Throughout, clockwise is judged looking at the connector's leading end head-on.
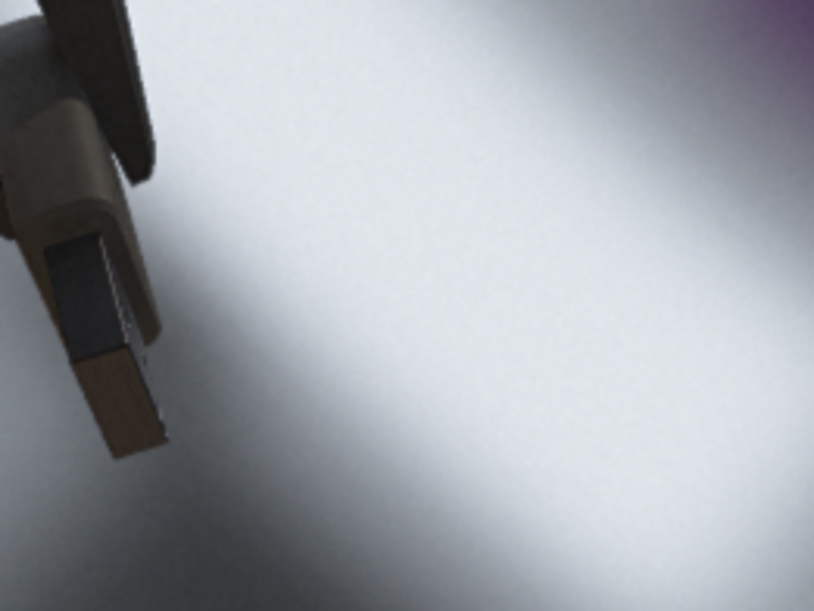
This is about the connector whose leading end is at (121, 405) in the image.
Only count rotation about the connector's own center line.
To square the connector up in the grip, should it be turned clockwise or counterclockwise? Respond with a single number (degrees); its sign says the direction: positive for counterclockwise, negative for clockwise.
10
